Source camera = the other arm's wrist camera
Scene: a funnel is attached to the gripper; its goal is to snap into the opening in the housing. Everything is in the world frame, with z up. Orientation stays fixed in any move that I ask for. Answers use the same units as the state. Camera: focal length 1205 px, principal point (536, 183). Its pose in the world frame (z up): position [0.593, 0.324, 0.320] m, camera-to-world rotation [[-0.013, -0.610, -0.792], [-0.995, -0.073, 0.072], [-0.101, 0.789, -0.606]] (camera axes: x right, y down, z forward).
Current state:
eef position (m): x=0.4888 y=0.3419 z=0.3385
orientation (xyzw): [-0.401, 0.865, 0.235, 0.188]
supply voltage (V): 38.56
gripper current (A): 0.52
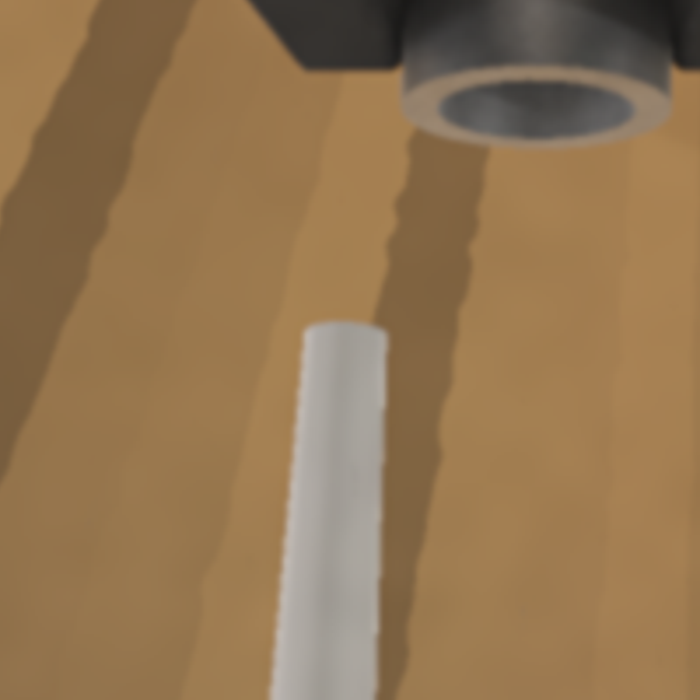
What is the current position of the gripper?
x=0.4888 y=0.3419 z=0.3385
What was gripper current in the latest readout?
0.52 A
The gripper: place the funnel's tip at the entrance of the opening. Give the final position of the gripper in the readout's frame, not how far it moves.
x=0.4959 y=0.3274 z=0.3181
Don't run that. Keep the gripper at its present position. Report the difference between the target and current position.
x=0.0000 y=0.0000 z=0.0000
